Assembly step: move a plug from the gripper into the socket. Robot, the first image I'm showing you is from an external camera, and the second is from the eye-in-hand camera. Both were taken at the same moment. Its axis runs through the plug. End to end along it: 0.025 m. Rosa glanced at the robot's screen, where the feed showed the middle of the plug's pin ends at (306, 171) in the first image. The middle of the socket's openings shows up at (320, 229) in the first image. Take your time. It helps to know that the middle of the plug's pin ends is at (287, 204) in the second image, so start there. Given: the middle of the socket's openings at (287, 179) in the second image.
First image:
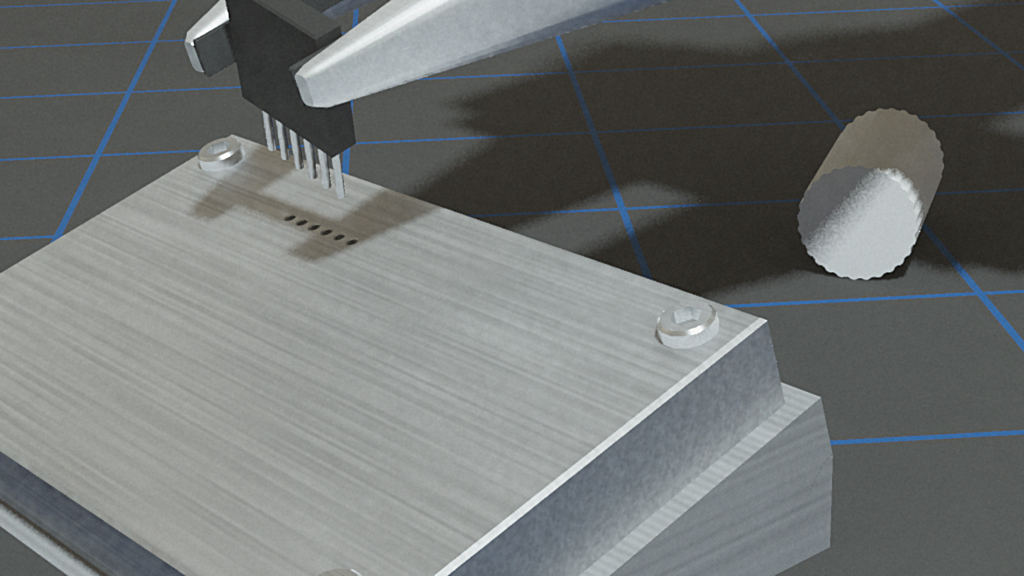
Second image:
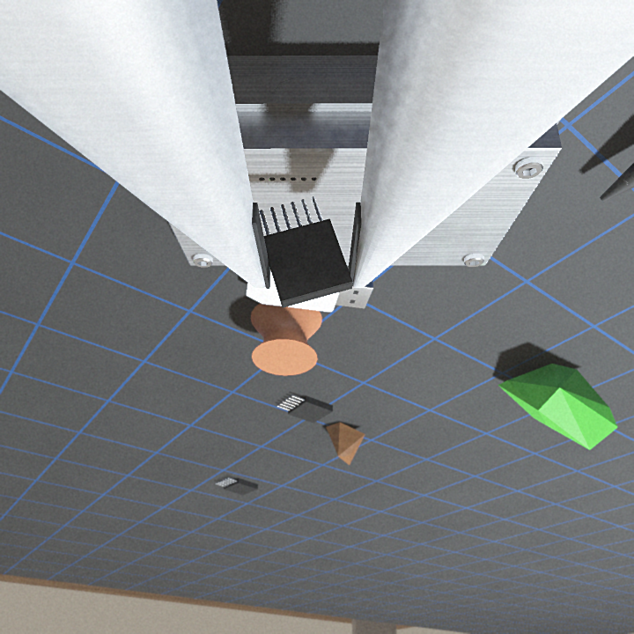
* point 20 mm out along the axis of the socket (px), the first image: (268, 82)
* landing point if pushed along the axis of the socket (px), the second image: (287, 177)
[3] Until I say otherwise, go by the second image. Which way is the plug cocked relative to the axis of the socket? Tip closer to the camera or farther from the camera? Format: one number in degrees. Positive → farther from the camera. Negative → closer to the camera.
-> 1.3
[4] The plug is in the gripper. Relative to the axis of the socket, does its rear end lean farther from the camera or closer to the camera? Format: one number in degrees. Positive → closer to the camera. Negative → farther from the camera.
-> 1.3
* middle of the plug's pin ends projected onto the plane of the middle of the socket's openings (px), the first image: (325, 225)
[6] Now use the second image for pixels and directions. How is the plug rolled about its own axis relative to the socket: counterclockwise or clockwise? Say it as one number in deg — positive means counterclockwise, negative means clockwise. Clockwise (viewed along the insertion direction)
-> 0.0
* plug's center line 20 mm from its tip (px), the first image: (284, 34)
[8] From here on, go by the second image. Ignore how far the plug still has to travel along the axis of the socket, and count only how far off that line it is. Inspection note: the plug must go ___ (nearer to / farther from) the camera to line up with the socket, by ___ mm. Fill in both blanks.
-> Farther from, 0.8 mm
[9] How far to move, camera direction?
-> 0.8 mm away from the camera.
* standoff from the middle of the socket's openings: 7.6 mm
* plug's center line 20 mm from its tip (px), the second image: (311, 277)
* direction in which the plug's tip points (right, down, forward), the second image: [-0.29, -0.89, 0.35]
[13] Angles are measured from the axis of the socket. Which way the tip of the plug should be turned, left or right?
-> It should be turned to the right.
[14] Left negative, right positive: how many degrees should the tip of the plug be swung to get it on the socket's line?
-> 16.8°
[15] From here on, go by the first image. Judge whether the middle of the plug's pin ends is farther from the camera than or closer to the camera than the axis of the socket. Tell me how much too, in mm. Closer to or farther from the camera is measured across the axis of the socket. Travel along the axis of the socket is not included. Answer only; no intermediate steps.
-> farther, 0.4 mm
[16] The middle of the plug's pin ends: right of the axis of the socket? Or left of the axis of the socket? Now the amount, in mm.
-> right, 0.7 mm
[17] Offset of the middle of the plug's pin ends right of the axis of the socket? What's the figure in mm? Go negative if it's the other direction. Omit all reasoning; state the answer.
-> 0.7
